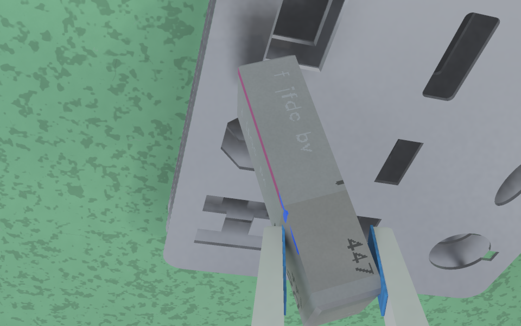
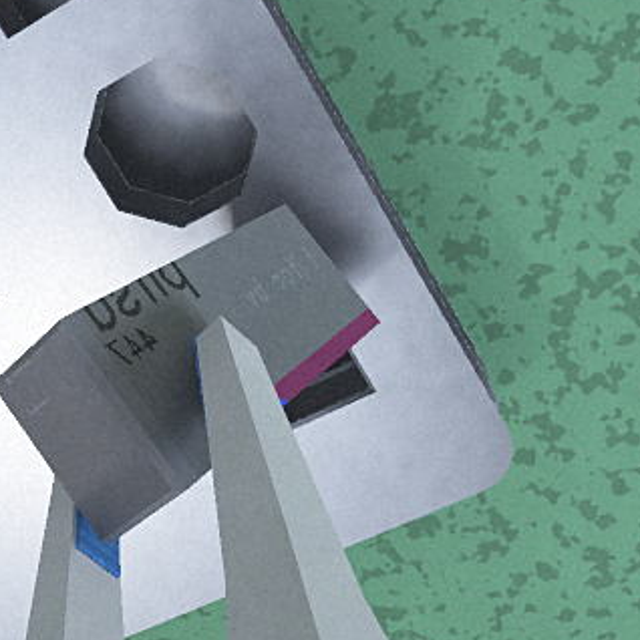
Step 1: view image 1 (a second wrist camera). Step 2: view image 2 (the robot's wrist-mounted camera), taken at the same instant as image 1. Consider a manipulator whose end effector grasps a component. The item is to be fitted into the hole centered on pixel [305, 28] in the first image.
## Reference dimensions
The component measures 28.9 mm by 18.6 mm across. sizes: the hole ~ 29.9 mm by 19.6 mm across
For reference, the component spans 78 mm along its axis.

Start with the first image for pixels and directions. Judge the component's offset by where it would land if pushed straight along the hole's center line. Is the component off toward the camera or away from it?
away
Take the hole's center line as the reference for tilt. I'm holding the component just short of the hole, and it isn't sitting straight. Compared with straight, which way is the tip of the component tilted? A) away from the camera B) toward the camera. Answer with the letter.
B
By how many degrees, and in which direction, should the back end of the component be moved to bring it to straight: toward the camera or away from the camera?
21°, toward the camera
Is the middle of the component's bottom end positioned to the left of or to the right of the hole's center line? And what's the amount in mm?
Left, 16.1 mm
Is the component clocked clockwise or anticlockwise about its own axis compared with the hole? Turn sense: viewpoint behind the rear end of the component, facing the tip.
Anticlockwise
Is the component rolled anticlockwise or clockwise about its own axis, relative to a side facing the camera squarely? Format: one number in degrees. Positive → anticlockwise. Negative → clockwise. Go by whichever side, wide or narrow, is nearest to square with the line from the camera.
-14
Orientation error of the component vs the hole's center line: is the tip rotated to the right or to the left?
Left
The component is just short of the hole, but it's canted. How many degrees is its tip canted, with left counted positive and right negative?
+11°
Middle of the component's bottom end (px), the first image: [263, 84]
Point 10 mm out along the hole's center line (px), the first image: [308, 45]
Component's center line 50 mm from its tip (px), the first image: [310, 219]
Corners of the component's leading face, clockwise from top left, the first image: [240, 65], [290, 55], [282, 100], [239, 109]
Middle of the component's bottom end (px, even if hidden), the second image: [301, 286]
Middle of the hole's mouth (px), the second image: [295, 352]
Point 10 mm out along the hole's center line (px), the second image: [296, 374]
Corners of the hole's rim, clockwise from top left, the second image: [221, 315], [302, 275], [370, 390], [289, 426]
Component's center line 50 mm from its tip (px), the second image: [178, 370]
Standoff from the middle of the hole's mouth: 11.6 mm
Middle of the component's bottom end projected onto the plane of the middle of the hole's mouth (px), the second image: [301, 265]
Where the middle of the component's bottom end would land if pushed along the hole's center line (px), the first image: [261, 64]
